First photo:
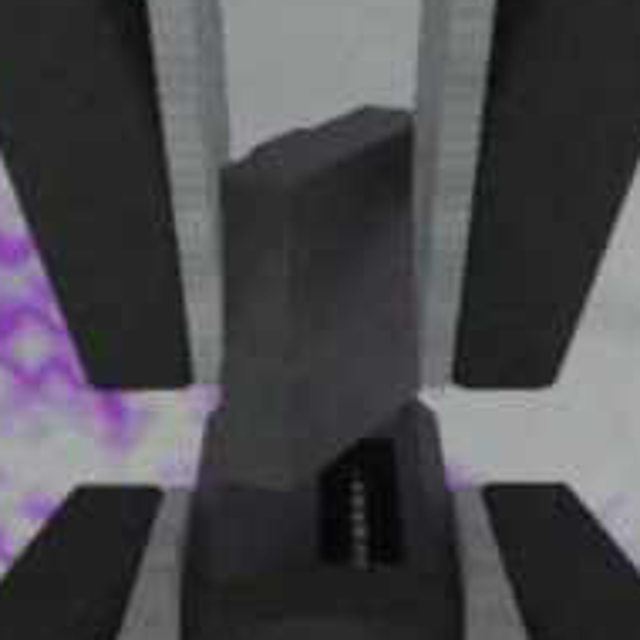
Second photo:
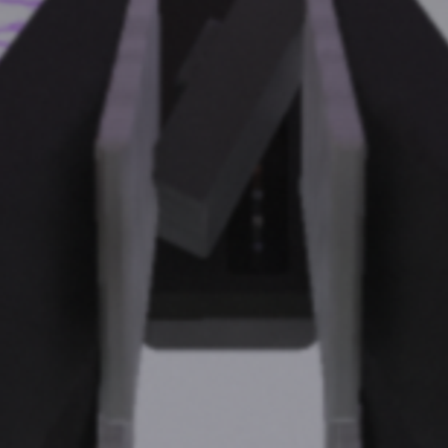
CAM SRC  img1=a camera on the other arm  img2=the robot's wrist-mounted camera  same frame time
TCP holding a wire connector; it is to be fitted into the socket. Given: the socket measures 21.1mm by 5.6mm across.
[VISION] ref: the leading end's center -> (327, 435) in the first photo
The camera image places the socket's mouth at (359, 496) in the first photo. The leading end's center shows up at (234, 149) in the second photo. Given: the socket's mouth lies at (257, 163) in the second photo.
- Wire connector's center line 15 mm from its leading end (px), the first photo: (328, 216)
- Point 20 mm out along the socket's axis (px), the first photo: (360, 208)
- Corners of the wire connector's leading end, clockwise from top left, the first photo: (219, 482), (360, 381), (424, 393), (289, 496)
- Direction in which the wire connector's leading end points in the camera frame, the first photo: [0.00, 0.91, 0.42]
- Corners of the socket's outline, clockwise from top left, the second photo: (227, 58), (286, 58), (289, 274), (227, 274)
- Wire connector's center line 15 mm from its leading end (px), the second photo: (235, 90)
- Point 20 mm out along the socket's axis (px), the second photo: (261, 88)
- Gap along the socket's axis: 4.5 mm
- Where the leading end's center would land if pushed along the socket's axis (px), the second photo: (234, 164)
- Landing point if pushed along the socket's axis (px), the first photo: (327, 496)

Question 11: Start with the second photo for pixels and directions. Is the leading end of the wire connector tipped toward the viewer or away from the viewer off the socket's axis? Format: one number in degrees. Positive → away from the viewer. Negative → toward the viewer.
-0.4

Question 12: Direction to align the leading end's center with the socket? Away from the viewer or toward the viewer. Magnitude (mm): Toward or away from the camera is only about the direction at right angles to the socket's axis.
Away, 0.2 mm

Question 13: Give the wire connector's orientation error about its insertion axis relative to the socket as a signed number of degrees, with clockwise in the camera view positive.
27.1°

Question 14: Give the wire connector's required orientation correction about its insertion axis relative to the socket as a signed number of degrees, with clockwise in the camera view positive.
-27.1°

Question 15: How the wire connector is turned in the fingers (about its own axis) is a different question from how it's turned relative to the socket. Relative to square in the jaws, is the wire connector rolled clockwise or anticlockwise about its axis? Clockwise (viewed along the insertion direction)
Clockwise

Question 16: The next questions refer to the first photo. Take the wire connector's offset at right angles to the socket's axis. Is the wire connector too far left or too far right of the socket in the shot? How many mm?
Left, 2.2 mm
